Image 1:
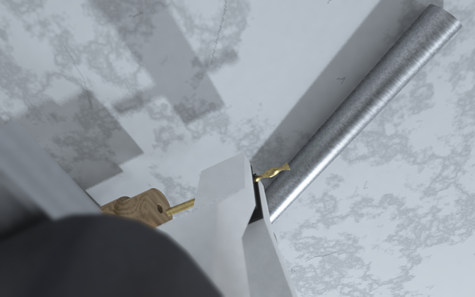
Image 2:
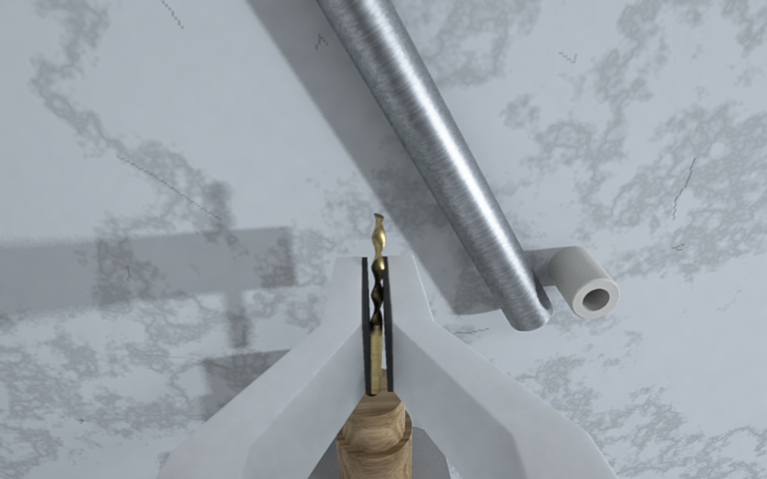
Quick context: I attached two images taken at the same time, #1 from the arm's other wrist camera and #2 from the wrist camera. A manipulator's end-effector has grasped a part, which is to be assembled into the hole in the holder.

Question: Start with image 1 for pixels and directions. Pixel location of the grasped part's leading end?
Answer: (167, 212)
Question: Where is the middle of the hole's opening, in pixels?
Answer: (160, 208)
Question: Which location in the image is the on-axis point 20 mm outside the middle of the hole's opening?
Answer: (202, 189)
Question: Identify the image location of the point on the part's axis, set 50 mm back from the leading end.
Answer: (284, 167)
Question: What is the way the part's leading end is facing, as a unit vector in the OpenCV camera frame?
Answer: [-0.91, 0.37, 0.17]
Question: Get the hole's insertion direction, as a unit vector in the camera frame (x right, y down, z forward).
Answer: [-0.89, 0.41, 0.20]
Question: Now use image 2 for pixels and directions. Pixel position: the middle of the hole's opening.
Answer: (371, 390)
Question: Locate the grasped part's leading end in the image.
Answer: (375, 390)
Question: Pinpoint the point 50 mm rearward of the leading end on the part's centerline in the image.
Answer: (378, 222)
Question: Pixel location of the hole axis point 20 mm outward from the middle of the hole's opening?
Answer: (368, 333)
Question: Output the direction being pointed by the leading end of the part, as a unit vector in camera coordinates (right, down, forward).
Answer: [-0.02, 0.88, 0.48]
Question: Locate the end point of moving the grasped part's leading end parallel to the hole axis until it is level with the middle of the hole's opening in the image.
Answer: (375, 400)
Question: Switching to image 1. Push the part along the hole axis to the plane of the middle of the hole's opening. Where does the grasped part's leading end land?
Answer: (159, 216)
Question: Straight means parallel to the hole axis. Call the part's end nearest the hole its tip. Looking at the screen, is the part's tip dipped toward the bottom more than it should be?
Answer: No
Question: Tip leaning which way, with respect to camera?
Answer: Toward the camera.
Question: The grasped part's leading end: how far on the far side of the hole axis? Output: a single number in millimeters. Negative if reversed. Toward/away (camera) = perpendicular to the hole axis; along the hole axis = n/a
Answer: -2.5
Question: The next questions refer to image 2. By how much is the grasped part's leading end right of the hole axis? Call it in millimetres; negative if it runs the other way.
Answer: 0.9
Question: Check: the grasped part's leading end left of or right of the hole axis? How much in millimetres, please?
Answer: Right, 0.9 mm
